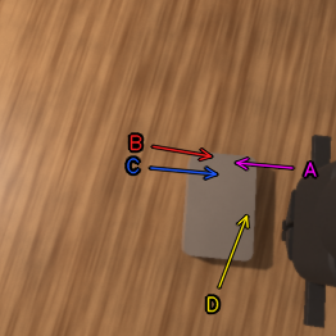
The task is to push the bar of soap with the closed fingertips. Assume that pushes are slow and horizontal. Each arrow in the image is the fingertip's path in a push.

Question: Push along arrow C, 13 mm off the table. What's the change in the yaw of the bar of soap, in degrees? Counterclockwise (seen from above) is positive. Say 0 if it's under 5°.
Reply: -26
